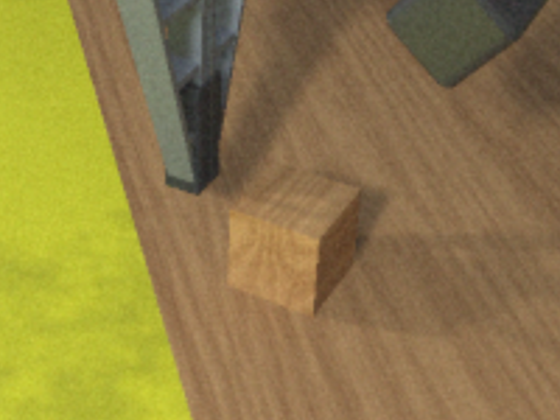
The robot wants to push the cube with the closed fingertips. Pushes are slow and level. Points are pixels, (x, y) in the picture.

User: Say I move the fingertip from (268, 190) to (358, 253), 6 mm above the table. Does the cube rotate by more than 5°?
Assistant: Yes
